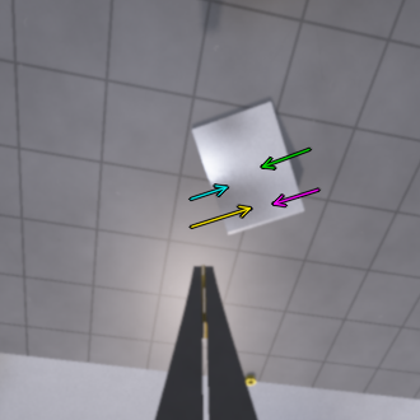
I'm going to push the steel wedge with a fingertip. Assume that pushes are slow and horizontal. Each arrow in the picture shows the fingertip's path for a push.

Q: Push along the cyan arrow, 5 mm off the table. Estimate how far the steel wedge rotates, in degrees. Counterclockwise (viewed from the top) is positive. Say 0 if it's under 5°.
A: 0
